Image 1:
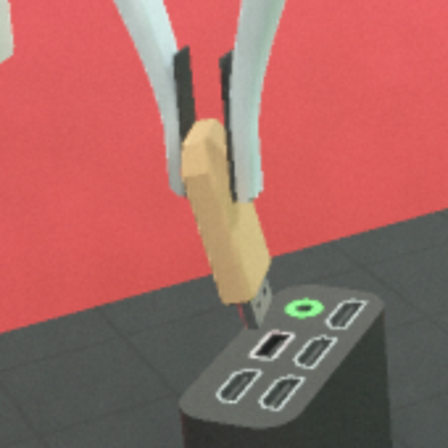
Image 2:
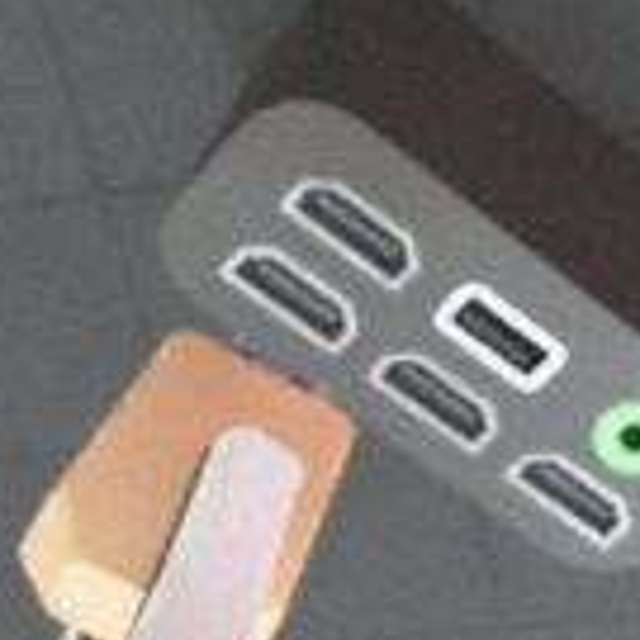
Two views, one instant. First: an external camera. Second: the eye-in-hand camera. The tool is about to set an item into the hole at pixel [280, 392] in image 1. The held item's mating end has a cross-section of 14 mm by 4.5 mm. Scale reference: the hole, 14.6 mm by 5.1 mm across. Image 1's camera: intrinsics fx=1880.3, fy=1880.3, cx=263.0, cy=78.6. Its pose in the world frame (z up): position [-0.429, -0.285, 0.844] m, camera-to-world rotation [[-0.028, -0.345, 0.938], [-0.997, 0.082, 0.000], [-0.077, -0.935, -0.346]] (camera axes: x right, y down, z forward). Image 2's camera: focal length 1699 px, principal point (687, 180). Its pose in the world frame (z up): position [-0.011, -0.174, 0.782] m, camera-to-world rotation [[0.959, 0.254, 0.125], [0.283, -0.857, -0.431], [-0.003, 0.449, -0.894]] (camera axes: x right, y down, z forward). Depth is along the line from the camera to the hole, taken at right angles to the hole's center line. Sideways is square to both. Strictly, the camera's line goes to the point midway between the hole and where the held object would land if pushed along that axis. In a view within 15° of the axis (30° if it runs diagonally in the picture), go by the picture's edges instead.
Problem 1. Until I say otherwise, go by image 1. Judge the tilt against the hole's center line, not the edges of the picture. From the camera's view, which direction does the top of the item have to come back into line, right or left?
Right

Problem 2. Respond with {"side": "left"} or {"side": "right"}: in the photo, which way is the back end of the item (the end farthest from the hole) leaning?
{"side": "left"}

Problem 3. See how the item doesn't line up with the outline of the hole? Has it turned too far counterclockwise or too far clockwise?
counterclockwise

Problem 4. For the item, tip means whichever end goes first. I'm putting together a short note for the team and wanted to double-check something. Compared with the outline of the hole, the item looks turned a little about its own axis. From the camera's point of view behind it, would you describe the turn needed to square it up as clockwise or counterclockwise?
Clockwise

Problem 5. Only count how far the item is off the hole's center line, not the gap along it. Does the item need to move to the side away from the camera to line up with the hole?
No

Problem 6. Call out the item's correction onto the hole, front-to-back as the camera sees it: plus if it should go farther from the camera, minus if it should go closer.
-1.2 mm

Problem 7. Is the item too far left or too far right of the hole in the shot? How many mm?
Left, 3.9 mm

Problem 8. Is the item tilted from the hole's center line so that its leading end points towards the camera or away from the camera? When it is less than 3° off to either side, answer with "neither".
neither

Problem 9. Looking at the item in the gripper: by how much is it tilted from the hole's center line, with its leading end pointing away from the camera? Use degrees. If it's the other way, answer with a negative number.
1
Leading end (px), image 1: (257, 314)
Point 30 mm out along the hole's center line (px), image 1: (270, 281)
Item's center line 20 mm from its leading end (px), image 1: (234, 242)
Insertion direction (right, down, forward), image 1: [0.08, 0.93, 0.35]
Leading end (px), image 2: (270, 370)
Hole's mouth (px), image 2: (295, 295)
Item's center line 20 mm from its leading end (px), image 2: (224, 452)
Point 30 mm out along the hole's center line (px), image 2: (232, 449)
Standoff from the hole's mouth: 21.0 mm
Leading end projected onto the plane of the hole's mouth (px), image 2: (311, 269)
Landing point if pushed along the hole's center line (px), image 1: (264, 391)
